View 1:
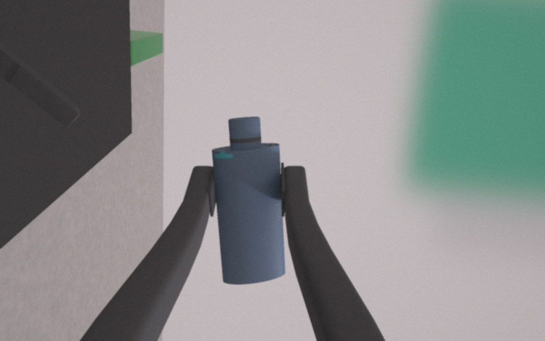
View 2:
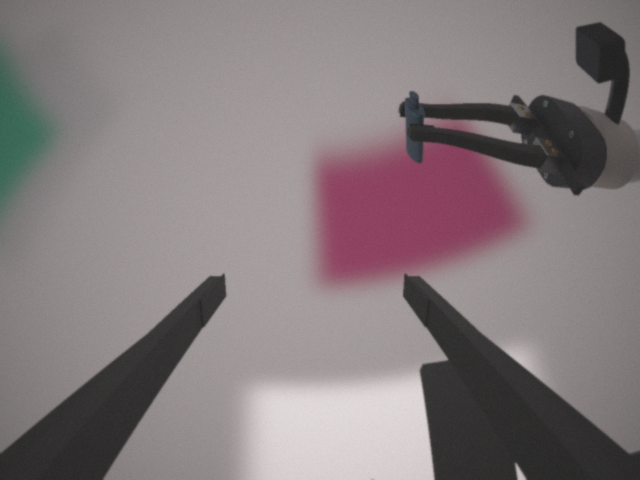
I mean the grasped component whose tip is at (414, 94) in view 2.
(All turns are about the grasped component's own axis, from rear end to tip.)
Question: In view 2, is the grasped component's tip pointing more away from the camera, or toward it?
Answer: Toward

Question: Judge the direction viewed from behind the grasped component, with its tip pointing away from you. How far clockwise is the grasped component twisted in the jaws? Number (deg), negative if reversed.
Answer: 13
